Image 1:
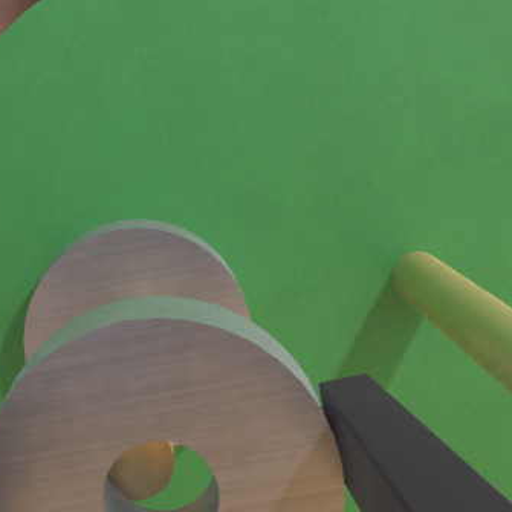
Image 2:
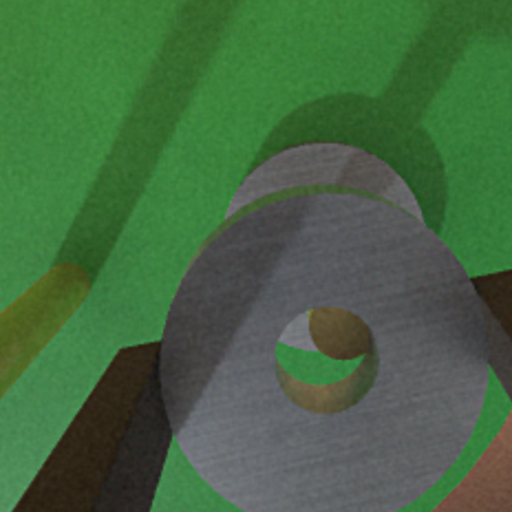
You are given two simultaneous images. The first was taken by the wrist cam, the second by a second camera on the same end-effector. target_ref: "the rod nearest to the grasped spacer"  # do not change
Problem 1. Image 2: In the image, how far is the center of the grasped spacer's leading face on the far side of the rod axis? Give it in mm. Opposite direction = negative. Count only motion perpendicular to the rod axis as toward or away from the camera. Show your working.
Image 2: leading end at [320, 336], rod at [344, 324]
Image 1: leading end at [161, 459], rod at [135, 463]
Let g be the gap along the axis, d the offset away from image 2's camera, and s the offset to the right in image 2
s ≈ -3.5 mm
In image 2 it looks 0.6 mm out along the axis: 0.31 g + 0.95 d + 0.04 s = 0.6
In image 1 it looks -0.5 mm out along the axis: 0.43 g - 0.88 d + 0.2 s = -0.5
Solving: g = 1.2 mm, d = 0.4 mm
Answer: 0.4
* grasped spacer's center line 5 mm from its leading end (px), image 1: [161, 478]
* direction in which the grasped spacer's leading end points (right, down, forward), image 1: [0.03, -0.08, 1.00]
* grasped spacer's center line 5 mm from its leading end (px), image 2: [324, 348]
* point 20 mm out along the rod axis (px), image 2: [358, 381]
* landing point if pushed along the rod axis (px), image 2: [320, 333]
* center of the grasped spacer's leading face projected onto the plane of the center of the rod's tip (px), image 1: [161, 455]
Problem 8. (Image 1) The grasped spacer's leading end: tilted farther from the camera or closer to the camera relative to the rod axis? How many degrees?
closer, 1°
